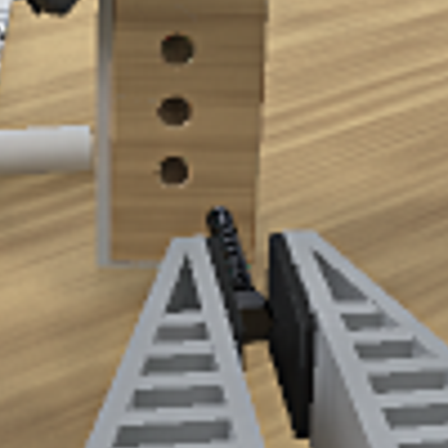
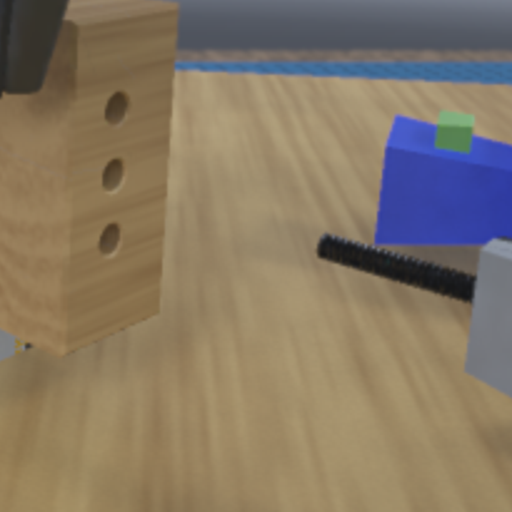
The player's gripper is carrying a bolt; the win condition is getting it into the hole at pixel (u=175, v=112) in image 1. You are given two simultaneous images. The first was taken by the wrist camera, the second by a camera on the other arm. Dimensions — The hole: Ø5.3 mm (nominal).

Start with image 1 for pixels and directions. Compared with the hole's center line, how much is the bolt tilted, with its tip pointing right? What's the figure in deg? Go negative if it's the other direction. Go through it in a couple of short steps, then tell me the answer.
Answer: Tip at (218, 218)
20 mm back along its center line: (238, 286)
If it were straight, that would be at (229, 286)
The difference has a component of 9.2 px right
At about 7.52 px/mm, that's 9.2 / 7.52 = 1.2 mm
Its back end leans asin(1.2 / 20) = 3° that way, so its tip points left
So: -3

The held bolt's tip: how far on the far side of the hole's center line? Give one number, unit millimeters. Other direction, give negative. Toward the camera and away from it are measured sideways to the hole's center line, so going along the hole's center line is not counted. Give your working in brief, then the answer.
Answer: Image 1: tip at (218, 218), hole at (175, 112)
Image 2: tip at (322, 245), hole at (114, 176)
Let g be the gap along the axis, d the offset away from image 1's camera, and s the offset to the right in image 1
s ≈ 4.4 mm
In image 1 it looks 15.9 mm out along the axis: 0.38 g + 0.92 d - 0.02 s = 15.9
In image 2 it looks 29.9 mm out along the axis: 0.8 g + 0.32 d + 0.51 s = 29.9
Solving: g = 33.1 mm, d = 3.7 mm
So: +3.7
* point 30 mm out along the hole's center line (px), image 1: (184, 191)
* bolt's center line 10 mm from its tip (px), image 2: (394, 266)
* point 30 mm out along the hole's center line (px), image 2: (284, 228)
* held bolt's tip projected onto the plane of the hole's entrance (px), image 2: (133, 185)
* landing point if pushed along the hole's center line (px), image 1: (204, 128)

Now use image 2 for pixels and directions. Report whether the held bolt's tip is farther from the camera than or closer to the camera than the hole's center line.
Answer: farther

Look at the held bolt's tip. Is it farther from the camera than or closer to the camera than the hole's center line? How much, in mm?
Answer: 5.6 mm farther
